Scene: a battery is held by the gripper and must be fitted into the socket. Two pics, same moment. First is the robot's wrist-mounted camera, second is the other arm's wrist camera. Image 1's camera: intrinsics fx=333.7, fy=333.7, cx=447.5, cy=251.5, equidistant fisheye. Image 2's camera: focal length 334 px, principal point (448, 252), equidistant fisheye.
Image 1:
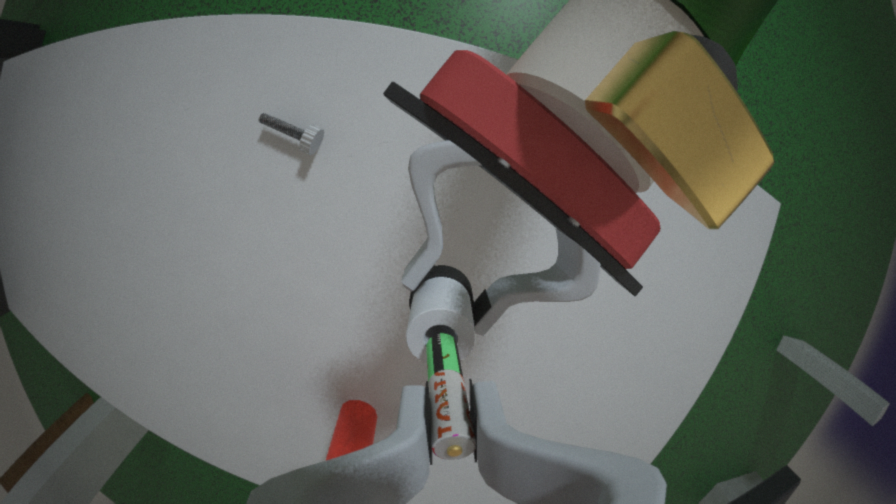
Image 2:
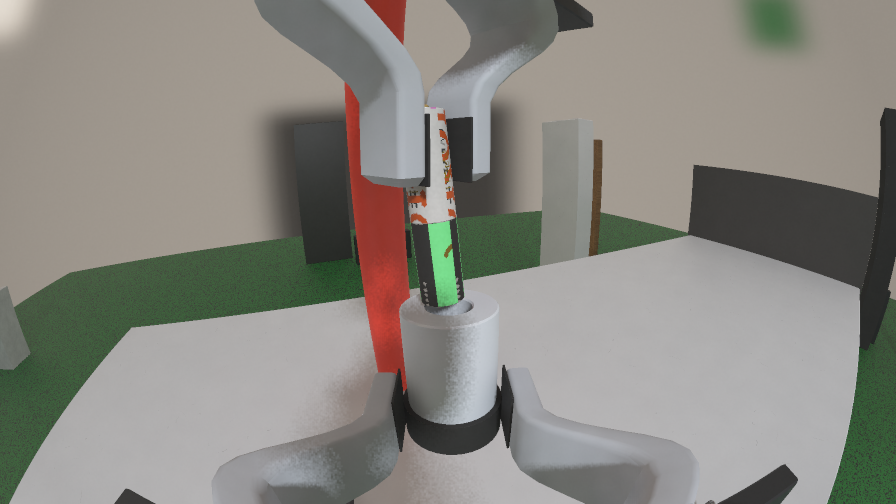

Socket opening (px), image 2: (449, 305)
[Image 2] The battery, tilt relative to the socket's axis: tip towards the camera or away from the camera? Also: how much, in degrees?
Away, 1.5°
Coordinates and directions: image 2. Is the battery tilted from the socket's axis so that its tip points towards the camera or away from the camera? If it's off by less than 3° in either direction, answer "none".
none
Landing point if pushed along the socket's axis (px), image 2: (443, 303)
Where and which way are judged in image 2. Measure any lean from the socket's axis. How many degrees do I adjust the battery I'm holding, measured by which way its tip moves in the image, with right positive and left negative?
-4.2°
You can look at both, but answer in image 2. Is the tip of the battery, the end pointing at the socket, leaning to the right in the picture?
Yes
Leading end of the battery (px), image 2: (443, 298)
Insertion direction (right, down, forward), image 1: [-0.01, -0.31, 0.95]
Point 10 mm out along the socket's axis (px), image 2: (447, 265)
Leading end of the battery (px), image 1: (441, 345)
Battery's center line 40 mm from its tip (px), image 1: (452, 436)
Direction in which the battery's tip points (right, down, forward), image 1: [-0.08, -0.33, 0.94]
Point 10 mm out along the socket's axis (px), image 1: (440, 356)
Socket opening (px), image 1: (440, 339)
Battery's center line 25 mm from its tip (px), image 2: (430, 195)
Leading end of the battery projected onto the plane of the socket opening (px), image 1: (441, 343)
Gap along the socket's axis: 1.2 mm
